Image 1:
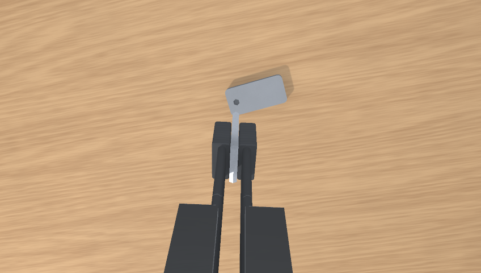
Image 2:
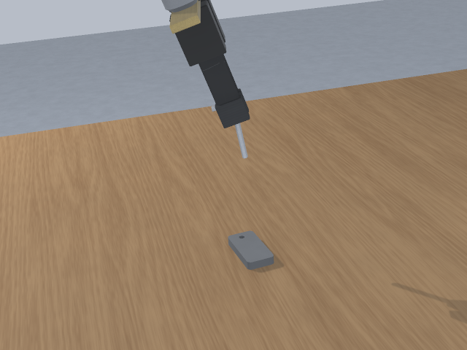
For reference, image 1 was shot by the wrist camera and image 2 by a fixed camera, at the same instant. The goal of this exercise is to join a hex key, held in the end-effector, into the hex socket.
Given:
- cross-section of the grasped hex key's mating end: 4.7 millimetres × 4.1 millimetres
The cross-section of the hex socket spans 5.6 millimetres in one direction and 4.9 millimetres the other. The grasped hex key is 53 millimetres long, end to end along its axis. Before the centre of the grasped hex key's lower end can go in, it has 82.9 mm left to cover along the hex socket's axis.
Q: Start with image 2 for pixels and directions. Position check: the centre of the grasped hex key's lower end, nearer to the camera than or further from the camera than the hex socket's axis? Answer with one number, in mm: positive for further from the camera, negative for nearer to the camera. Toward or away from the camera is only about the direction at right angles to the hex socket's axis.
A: -8.1
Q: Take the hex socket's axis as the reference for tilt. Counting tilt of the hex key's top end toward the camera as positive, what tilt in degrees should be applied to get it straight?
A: -6°
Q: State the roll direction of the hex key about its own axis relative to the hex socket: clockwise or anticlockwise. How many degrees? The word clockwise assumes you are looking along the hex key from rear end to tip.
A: Unclear from this view: somewhere between 37° clockwise and 9° anticlockwise. A closer look or another angle would help.
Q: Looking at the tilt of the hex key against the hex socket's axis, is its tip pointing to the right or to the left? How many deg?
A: Right, 9°
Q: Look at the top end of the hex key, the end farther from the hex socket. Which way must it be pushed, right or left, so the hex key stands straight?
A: Right
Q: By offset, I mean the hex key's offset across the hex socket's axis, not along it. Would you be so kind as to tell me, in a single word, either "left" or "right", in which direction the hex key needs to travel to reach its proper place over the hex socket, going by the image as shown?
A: left
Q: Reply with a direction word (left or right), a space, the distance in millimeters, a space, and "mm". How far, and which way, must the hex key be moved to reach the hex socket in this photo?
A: left 7.5 mm
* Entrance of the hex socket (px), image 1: (236, 102)
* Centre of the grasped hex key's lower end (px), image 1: (235, 114)
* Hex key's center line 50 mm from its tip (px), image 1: (234, 150)
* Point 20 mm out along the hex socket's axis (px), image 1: (233, 106)
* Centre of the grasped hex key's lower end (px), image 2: (245, 157)
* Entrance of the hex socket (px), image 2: (241, 237)
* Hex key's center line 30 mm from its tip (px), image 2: (238, 126)
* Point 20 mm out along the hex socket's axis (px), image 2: (240, 217)
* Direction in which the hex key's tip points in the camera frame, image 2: [0.21, 0.84, 0.49]
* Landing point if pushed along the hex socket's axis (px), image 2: (250, 240)
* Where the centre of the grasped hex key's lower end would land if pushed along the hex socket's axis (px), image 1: (245, 94)
